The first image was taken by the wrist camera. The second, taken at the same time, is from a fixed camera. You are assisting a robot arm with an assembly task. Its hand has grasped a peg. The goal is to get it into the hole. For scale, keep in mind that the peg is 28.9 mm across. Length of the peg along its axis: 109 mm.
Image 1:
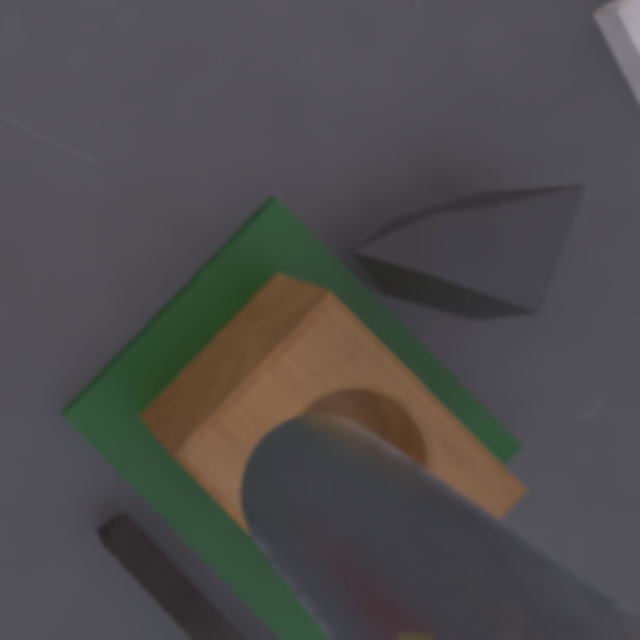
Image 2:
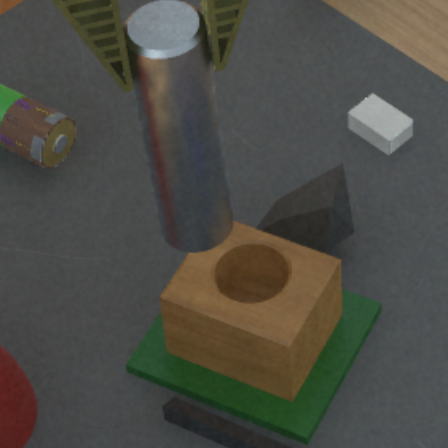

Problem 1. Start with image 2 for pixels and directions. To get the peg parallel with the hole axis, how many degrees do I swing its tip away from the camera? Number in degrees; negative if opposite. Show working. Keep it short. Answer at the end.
Tip at (197, 226)
50 mm back along its center line: (182, 139)
If it were straight, that would be at (187, 138)
The difference has a component of 0.4 px nearer to the camera
At about 2.0 px/mm, that's 0.4 / 2.0 = 0.2 mm
Its back end leans asin(0.2 / 50) = 0° that way
=> 0
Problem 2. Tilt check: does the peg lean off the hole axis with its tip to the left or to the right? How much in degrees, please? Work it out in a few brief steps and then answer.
Tip at (197, 226)
50 mm back along its center line: (182, 139)
If it were straight, that would be at (187, 138)
The difference has a component of 4.9 px to the left
At about 2.73 px/mm, that's 4.9 / 2.73 = 1.8 mm
Its back end leans asin(1.8 / 50) = 2° that way, so its tip points to the right
=> Right, 2°
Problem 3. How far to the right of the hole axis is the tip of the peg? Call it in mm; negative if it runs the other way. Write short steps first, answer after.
Tip at (197, 226), hole at (251, 270)
Gap along the axis ≈ 32.4 mm
Pushed straight in, it lands at (203, 278)
Its miss has a component of 48.6 px to the left
Scale that way ≈ 2.48 px/mm
Offset = 48.6 / 2.48 = 19.6 mm
=> -19.6
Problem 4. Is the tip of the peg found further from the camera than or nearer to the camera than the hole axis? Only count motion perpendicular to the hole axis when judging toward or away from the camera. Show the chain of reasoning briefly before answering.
Image 2: tip at (197, 226), hole at (251, 270)
Image 1: tip at (317, 492), hole at (358, 464)
Let g be the gap along the axis, d the offset away from image 2's camera, and s the offset to the right in image 2
s ≈ -19.6 mm
In image 2 it looks 18.8 mm out along the axis: 0.62 g + 0.78 d + 0.02 s = 18.8
In image 1 it looks 8.4 mm across the axis (down is positive): -0.93 d - 0.37 s = 8.4
Solving: g = 32.5 mm, d = -1.2 mm
=> Nearer
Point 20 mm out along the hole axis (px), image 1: (396, 491)
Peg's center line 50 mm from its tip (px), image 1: (421, 590)
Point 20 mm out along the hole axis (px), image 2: (248, 239)
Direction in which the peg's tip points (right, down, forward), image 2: [0.07, 0.69, 0.72]
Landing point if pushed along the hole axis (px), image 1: (265, 448)
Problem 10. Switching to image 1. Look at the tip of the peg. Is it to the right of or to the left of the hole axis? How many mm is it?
Left, 19.3 mm
